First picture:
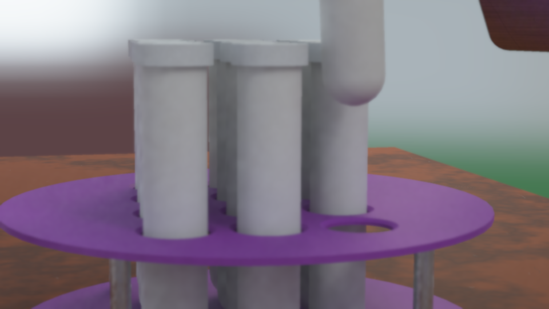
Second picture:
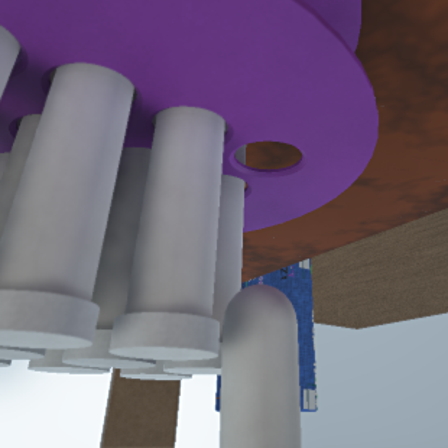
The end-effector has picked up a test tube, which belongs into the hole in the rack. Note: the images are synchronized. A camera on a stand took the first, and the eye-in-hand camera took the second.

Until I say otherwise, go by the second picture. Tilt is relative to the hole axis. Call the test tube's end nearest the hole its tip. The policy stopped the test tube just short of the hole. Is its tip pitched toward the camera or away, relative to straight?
Its tip is pitched toward the camera.
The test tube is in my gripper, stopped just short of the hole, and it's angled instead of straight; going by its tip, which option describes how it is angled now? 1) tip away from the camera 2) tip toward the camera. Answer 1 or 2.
2
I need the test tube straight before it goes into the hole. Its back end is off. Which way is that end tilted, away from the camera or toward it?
Away from the camera.
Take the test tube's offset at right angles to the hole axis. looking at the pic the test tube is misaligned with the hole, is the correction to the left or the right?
to the right
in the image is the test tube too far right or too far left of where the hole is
too far left
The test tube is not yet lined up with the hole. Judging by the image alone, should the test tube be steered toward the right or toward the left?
Toward the right
